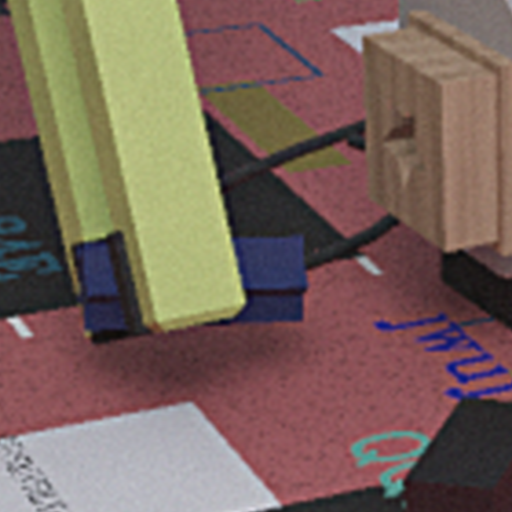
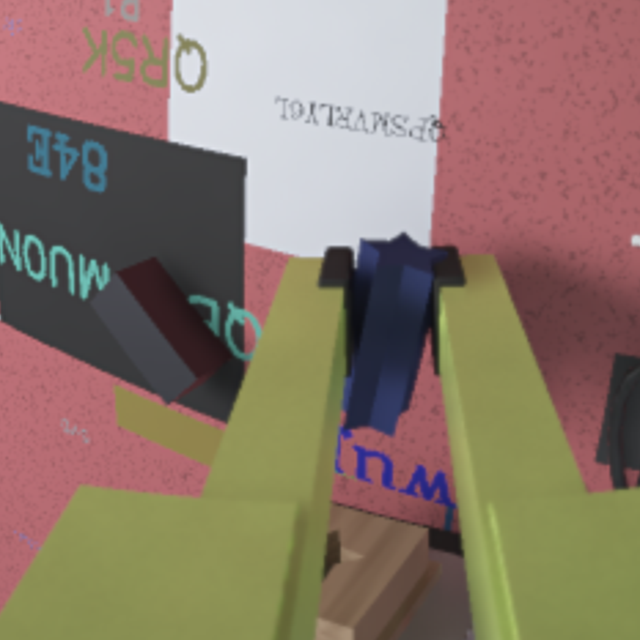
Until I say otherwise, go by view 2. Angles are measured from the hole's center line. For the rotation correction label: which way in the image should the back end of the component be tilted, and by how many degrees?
Left, 10°
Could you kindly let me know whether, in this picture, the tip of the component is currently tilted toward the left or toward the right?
The tip is tilted toward the left.
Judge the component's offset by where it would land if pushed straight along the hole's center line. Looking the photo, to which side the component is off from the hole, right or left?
Right
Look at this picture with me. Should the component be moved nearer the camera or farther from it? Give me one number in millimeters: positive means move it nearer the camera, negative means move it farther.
+17.3 mm
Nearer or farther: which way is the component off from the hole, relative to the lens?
Farther
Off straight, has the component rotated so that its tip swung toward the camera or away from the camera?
Away from the camera
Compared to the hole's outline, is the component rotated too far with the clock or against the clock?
against
